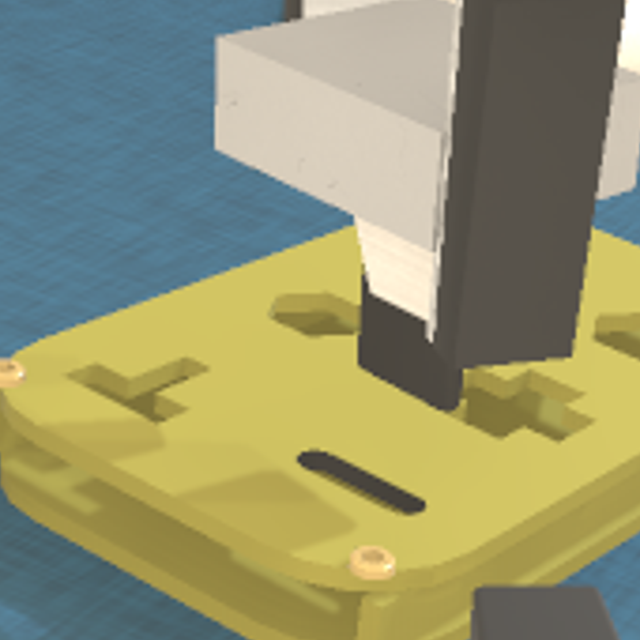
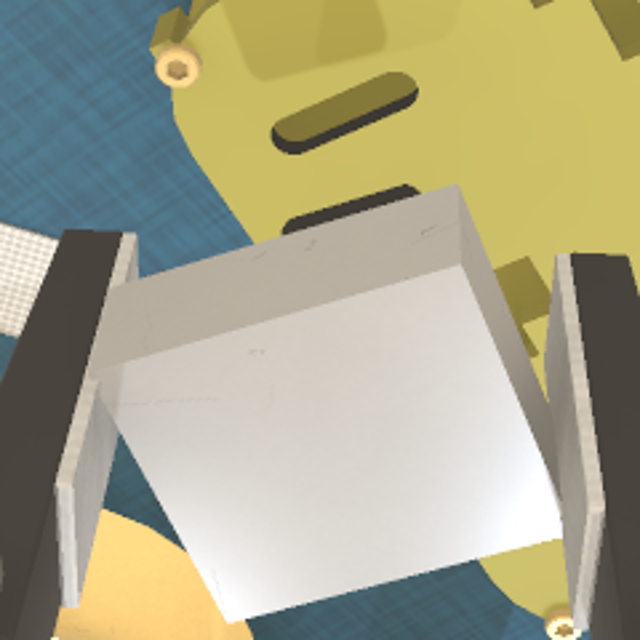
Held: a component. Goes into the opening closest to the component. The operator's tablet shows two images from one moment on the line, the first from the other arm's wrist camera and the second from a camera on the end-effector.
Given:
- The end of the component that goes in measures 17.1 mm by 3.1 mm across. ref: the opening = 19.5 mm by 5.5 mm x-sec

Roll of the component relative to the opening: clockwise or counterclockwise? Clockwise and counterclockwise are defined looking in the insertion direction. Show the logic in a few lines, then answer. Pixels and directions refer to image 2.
Across its tip, its midline runs from [287, 230] to [416, 192]
Matched to the opening, that would run from [291, 238] to [412, 184]
So it's rolled about 8° clockwise
Answer: Clockwise

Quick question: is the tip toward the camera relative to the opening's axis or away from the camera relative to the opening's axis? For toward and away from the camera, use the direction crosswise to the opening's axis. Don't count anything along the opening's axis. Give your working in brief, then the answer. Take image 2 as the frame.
Image 2: tip at [351, 211], opening at [343, 113]
Image 1: tip at [407, 385], opening at [360, 482]
Let g be the gap along the axis, d the offset away from image 2's camera, and s the offset to the right in image 2
s ≈ 2.0 mm
In image 2 it looks 11.1 mm out along the axis: 0.54 g + 0.84 d - 0.01 s = 11.1
In image 1 it looks 12.5 mm out along the axis: 0.88 g + 0.17 d + 0.45 s = 12.5
Solving: g = 12.1 mm, d = 5.4 mm
Answer: Away

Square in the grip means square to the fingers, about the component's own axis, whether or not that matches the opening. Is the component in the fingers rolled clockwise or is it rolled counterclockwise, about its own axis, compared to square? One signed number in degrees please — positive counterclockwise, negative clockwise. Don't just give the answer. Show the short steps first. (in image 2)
Across its tip, its midline runs from [287, 230] to [416, 192]
Square in the fingers, that would run from [282, 208] to [420, 214]
So it's rolled about 23° counterclockwise
Answer: 23

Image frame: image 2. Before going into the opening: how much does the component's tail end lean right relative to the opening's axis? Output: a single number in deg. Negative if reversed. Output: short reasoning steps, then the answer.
Tip at [351, 211]
30 mm back along its center line: [341, 379]
If it were straight, that would be at [336, 389]
The difference has a component of 4.3 px right
At about 10.05 px/mm, that's 4.3 / 10.05 = 0.4 mm
Its tail end leans asin(0.4 / 30) = 1° that way, so its tip points left
Answer: 1

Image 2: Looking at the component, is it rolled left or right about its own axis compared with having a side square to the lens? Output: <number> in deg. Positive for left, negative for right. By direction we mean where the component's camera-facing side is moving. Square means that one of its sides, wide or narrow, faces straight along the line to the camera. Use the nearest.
24

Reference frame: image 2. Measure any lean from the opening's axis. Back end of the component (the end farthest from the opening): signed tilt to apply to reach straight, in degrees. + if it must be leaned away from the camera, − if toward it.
3°

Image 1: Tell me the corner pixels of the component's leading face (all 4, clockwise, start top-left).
[355, 365], [372, 359], [461, 406], [444, 413]

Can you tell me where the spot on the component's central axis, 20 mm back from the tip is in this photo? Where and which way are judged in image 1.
[419, 233]

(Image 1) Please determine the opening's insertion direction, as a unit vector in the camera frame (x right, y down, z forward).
[-0.13, 0.83, 0.55]

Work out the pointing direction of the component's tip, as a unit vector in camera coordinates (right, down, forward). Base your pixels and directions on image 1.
[-0.08, 0.83, 0.55]

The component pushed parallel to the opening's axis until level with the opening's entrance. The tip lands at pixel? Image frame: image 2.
[356, 152]

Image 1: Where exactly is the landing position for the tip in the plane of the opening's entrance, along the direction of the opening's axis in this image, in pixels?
[396, 471]
